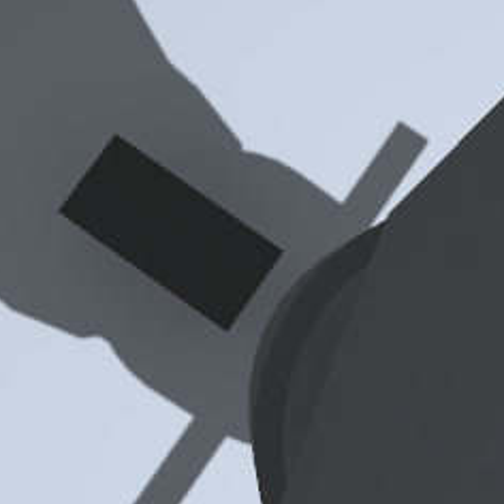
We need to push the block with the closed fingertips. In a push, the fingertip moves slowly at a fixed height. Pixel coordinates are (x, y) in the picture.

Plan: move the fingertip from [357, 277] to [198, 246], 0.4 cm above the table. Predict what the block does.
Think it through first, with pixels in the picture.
In the picture, it goes mostly left.
The center of mass is at [175, 237]. Projected to the push's height, it's at [178, 241].
The push's line passes through the center of mass.
Pushing left, through the center of mass, slides it with almost no turn.
Answer: It slides along with almost no turn.
